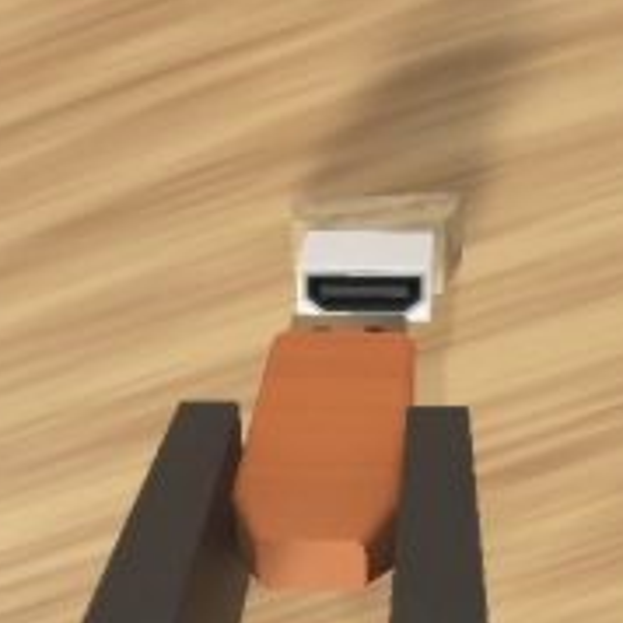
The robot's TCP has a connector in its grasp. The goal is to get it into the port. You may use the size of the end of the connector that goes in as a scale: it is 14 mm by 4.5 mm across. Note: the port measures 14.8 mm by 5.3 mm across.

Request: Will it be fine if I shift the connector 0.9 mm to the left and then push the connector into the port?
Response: No. That move goes the wrong way. Shift the connector 0.9 mm to the right. Then guide it straight in.
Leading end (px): x=350, y=330
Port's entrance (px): x=363, y=294
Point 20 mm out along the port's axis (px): x=351, y=369
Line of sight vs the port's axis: 26°
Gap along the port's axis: 11.0 mm
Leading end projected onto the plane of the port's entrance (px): x=357, y=290
